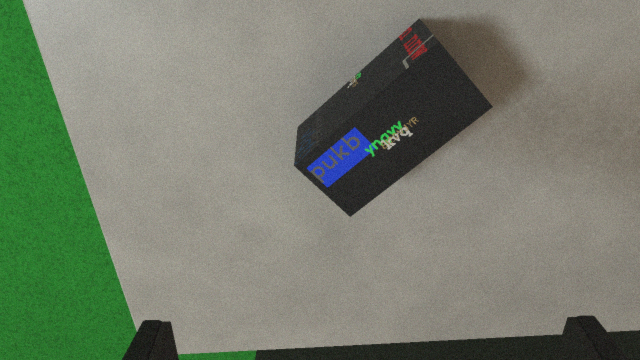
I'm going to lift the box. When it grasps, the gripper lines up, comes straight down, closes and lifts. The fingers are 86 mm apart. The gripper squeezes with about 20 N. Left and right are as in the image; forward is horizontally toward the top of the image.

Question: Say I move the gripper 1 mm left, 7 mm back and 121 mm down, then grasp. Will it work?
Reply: Yes.

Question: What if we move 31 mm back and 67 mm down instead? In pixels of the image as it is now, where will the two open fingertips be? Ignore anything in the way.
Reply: [232, 261] and [464, 259]

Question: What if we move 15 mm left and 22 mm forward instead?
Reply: [86, 263] and [511, 259]

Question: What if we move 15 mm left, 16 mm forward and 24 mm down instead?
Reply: [131, 220] and [475, 217]
